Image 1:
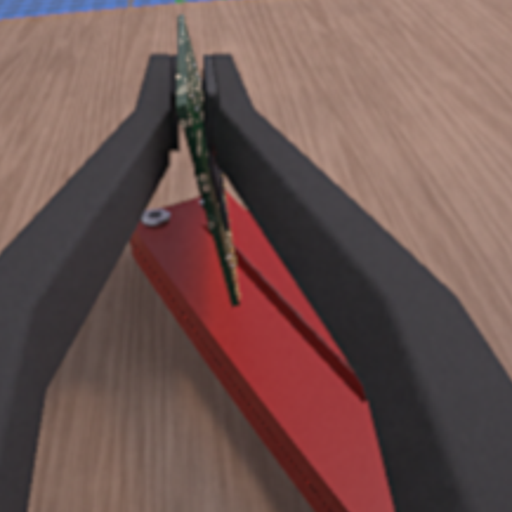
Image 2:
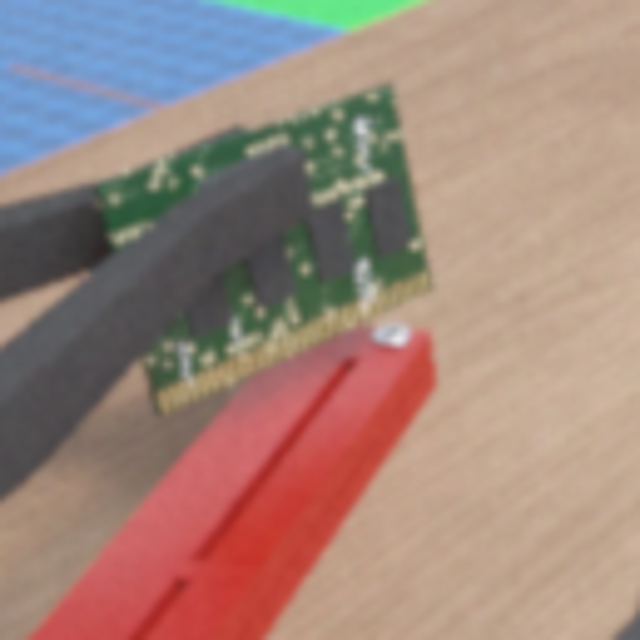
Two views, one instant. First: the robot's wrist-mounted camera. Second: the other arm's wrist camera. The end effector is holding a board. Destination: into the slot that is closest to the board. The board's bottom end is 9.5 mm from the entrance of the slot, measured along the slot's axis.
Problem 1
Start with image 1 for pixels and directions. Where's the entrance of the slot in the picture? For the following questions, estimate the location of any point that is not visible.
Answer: (275, 298)

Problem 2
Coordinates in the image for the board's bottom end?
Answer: (225, 220)

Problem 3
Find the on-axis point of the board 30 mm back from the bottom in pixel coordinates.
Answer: (190, 87)

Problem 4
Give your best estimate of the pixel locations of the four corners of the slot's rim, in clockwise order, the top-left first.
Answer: (201, 225), (212, 221), (376, 395), (362, 401)

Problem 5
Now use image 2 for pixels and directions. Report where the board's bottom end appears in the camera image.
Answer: (304, 348)

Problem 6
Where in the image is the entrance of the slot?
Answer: (281, 450)

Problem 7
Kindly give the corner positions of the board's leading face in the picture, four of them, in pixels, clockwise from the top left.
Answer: (161, 413), (424, 291), (430, 292), (168, 414)

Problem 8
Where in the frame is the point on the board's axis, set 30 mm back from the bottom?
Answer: (264, 176)

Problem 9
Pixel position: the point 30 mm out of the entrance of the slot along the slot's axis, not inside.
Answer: (249, 287)

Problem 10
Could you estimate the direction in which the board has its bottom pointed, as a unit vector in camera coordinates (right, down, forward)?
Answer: [0.13, 0.89, 0.43]

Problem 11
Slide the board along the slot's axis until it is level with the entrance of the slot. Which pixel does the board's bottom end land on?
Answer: (313, 396)

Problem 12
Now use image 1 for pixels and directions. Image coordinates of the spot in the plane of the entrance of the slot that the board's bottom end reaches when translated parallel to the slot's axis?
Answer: (228, 256)

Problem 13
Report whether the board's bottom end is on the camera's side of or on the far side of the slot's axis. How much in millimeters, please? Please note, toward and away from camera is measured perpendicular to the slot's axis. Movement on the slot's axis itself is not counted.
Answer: Far side, 15.1 mm

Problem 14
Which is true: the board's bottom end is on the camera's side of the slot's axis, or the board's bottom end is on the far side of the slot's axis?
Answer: Far side

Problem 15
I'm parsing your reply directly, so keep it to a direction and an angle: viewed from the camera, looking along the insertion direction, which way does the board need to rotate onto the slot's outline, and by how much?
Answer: counterclockwise 23°

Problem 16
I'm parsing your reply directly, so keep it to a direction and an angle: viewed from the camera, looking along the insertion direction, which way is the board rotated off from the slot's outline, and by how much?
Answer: clockwise 23°

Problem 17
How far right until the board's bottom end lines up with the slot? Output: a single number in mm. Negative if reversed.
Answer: +9.5

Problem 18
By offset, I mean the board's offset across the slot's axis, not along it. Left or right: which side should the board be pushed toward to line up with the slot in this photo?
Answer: right

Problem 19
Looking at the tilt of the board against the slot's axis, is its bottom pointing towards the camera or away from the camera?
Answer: Towards

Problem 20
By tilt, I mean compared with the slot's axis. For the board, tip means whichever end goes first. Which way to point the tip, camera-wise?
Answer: Away from the camera.

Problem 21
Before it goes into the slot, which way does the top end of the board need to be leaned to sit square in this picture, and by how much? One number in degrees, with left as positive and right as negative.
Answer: -10°

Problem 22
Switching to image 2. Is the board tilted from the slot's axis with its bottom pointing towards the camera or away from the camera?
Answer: Towards

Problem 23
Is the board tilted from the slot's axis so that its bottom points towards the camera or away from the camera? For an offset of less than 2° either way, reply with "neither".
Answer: Towards

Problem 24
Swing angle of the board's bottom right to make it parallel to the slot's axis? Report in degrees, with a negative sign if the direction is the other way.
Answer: -3

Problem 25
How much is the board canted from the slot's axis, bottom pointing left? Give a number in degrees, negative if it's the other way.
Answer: -3
